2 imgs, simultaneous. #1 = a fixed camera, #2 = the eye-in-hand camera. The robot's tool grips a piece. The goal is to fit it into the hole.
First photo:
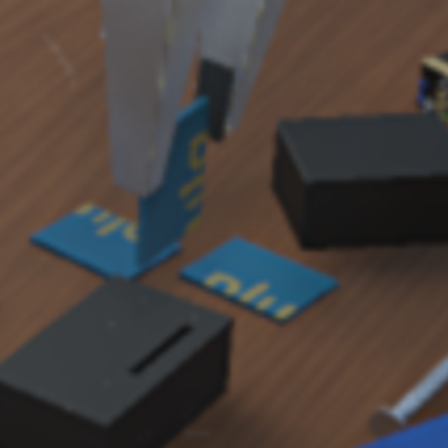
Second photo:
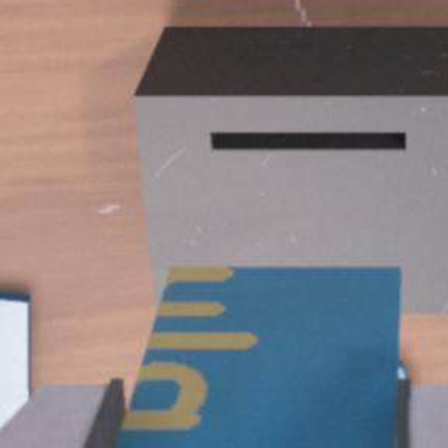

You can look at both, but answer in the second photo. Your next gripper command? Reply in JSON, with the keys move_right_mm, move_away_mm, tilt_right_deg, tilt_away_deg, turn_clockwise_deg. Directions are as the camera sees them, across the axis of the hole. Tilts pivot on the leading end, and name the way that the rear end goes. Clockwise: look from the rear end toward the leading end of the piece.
{"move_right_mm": 0.0, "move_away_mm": 0.0, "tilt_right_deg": 0, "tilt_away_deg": 0, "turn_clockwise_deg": 0}
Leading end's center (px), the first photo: (168, 244)
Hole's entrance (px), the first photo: (161, 349)
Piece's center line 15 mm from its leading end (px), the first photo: (171, 186)
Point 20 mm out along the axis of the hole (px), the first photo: (166, 275)
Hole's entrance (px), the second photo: (308, 141)
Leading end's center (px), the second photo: (286, 273)
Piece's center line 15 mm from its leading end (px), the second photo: (271, 367)
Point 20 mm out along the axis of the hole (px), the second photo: (293, 230)
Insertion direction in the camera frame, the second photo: [0.00, -0.41, 0.91]
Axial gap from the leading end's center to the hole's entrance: 28.3 mm
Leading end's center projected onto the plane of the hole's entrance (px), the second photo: (308, 141)
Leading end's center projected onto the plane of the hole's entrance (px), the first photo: (161, 349)
